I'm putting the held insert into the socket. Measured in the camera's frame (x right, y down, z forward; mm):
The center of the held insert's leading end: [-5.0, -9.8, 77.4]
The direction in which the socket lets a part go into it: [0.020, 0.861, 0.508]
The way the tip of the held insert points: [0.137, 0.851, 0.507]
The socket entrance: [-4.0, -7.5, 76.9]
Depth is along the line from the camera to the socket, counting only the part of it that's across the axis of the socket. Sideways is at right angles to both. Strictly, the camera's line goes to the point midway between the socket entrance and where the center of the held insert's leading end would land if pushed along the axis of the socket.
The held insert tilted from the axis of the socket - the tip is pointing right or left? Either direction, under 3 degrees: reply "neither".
Right
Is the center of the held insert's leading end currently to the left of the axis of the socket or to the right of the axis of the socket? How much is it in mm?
1 mm left
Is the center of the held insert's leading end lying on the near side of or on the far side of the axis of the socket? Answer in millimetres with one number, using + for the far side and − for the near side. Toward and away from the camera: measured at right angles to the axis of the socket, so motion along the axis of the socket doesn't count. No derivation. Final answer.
2
